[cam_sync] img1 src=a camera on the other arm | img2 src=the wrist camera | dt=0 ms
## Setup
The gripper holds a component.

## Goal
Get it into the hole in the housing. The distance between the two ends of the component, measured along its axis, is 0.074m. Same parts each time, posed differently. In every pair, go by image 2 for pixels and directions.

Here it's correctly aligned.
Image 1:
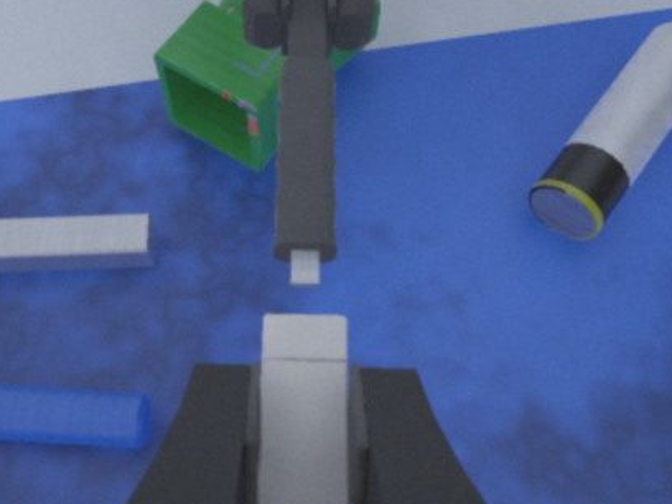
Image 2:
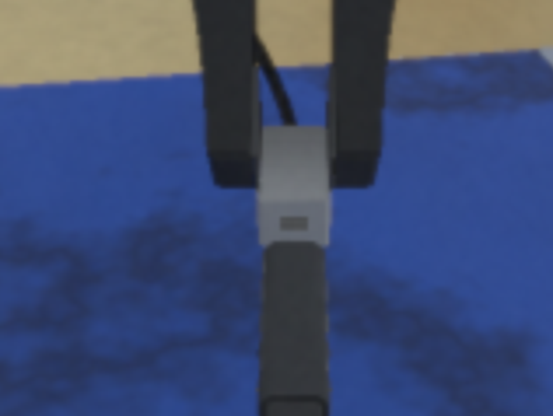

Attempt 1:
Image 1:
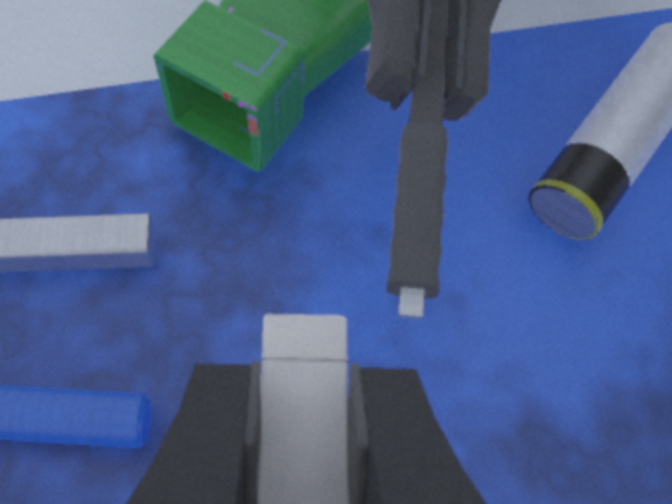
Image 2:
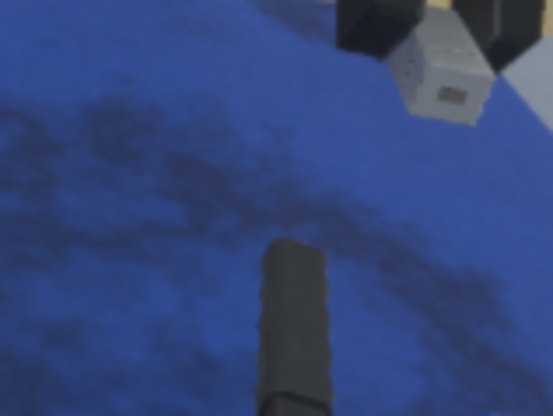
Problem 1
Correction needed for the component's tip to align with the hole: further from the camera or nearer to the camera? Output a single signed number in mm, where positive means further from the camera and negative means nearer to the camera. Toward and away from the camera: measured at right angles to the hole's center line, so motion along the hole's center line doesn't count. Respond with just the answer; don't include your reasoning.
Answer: -9
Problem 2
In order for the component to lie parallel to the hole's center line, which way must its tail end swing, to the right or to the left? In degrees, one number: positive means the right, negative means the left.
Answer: 6
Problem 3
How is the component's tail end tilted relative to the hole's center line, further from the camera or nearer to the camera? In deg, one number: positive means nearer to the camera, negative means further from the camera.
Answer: 4
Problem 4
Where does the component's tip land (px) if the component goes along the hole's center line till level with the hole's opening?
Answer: [286, 209]
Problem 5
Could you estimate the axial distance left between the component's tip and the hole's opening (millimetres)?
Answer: 9 mm
